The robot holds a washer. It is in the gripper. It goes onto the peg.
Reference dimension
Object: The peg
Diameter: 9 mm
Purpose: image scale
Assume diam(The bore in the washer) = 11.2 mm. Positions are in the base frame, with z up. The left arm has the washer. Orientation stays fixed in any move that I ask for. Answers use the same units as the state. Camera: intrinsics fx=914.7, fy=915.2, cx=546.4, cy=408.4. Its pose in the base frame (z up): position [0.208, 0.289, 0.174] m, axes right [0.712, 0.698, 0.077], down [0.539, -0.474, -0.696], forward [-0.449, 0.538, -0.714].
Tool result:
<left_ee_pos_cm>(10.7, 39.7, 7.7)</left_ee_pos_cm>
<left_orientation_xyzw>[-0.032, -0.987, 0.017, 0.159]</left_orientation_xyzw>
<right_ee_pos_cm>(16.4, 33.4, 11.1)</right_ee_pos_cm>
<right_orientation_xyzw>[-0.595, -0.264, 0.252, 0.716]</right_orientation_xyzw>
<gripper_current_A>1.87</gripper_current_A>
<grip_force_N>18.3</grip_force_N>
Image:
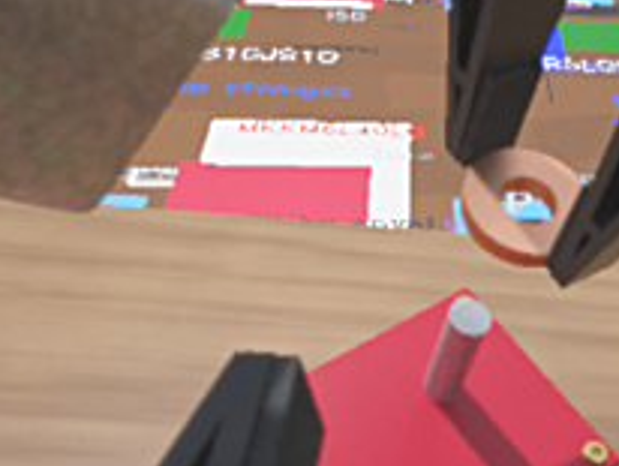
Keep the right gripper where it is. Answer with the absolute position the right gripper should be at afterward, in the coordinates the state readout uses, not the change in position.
(16.4, 33.4, 11.1)
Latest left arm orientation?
[-0.032, -0.987, 0.017, 0.159]
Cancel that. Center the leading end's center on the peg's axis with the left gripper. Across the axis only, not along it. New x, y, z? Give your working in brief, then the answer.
Now at (10.7, 39.7, 7.7)
Move by (0.2, -0.8, -0.1)
x: 10.7 + 0.2 = 10.9
y: 39.7 - 0.8 = 38.9
z: 7.7 - 0.1 = 7.6
Answer: (10.9, 38.9, 7.6)
